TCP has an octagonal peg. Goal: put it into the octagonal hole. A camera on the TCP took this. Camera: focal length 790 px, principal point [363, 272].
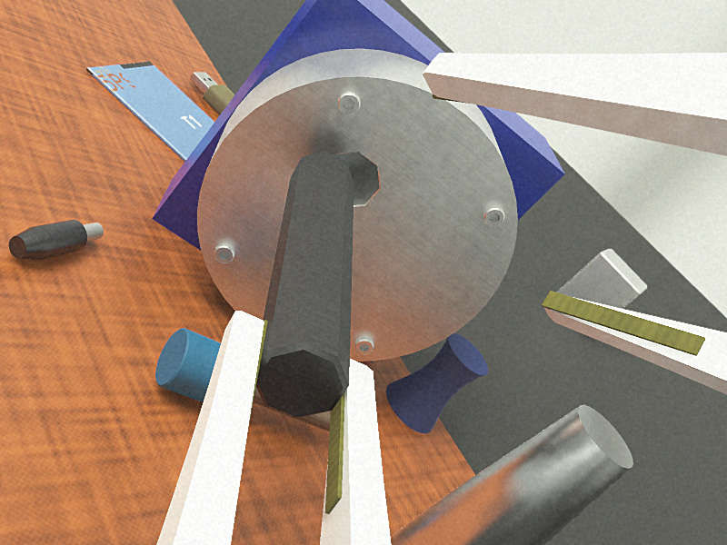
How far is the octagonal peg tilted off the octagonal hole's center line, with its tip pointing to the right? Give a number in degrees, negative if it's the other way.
0.0
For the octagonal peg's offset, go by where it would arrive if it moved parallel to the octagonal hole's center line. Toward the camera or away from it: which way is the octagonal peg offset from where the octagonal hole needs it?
Toward
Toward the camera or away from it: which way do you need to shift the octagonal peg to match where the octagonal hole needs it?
Away
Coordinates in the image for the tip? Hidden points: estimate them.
[322, 179]
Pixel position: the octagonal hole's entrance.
[350, 180]
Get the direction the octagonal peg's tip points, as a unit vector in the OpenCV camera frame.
[0.00, -0.51, 0.86]
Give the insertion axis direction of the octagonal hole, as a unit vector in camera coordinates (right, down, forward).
[0.00, -0.51, 0.86]
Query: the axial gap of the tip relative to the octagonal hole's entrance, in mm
11.6
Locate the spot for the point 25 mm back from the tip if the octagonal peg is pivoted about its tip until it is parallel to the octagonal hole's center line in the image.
[318, 216]
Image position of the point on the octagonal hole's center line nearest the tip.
[349, 195]
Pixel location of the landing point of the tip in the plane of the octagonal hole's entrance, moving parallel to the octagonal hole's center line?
[324, 164]
